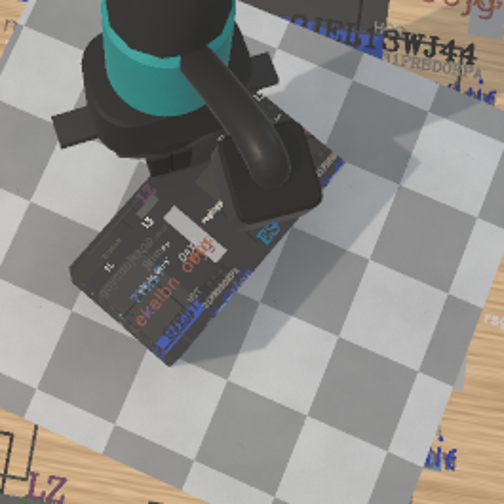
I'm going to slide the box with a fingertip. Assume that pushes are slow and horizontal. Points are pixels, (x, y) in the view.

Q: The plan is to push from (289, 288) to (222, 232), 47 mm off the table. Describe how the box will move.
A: It slides along with almost no turn.
